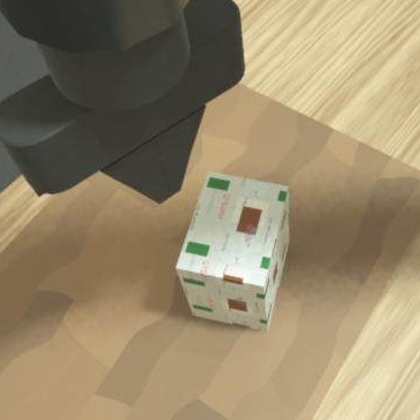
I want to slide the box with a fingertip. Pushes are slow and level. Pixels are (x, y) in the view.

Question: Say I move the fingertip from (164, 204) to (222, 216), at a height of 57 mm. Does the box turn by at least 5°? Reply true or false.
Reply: true
